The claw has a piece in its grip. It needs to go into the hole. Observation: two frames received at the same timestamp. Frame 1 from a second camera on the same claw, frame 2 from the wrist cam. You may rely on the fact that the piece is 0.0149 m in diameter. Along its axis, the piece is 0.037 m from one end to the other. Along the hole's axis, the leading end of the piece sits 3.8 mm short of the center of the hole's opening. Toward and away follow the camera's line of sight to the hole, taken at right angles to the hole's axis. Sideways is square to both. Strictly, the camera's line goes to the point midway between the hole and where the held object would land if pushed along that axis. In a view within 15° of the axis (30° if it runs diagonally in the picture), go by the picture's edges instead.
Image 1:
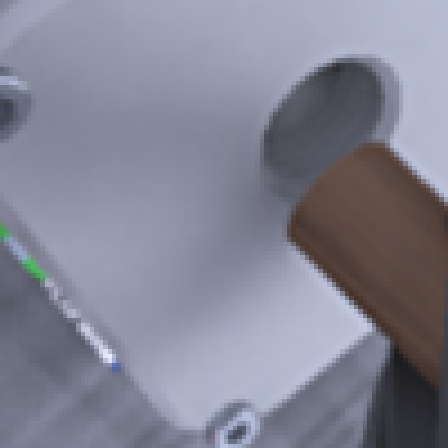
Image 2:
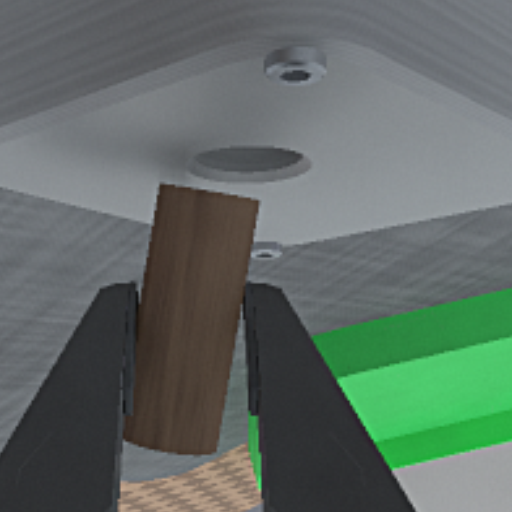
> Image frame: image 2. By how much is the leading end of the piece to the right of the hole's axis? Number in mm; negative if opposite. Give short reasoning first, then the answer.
Tip at x=209, y=191, hole at x=248, y=165
Gap along the axis ≈ 3.8 mm
Pushed straight in, it lands at x=209, y=166
Its miss has a component of 38.9 px left
Scale that way ≈ 6.85 px/mm
Offset = 38.9 / 6.85 = 5.7 mm
=> -5.7

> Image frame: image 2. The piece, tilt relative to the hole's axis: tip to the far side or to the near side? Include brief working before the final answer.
If it were straight, the piece would be seen about 74° from end-on
It's seen about 89° from end-on
Its rear end leans 89 - 74 = 15° to the far side, so its tip points to the near side
=> Near side

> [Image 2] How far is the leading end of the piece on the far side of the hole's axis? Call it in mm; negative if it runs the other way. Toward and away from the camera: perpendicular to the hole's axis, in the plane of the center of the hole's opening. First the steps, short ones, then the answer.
Image 2: tip at x=209, y=191, hole at x=248, y=165
Image 1: tip at x=338, y=193, hole at x=332, y=130
Let g be the gap along the axis, d the offset away from image 2's camera, and s the offset to the right in image 2
s ≈ -5.7 mm
In image 2 it looks 3.7 mm out along the axis: 0.96 g + 0.29 d + 0.01 s = 3.7
In image 1 it looks 4.6 mm across the axis (down is positive): -0.55 d - 0.84 s = 4.6
Solving: g = 3.8 mm, d = 0.3 mm
=> 0.3

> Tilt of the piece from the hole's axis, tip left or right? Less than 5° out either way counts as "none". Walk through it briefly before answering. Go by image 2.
Tip at x=209, y=191
30 mm back along its center line: x=175, y=392
If it were straight, that would be at x=210, y=397
The difference has a component of 36.6 px left
At about 6.96 px/mm, that's 36.6 / 6.96 = 5.3 mm
Its rear end leans asin(5.3 / 30) = 10° that way, so its tip points right
=> Right
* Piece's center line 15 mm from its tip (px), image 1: x=434, y=286
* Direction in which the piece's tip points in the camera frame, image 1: [-0.71, -0.66, 0.25]
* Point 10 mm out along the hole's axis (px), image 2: x=249, y=232
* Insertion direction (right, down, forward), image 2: [0.00, -0.98, 0.20]
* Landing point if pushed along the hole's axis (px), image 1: x=318, y=174
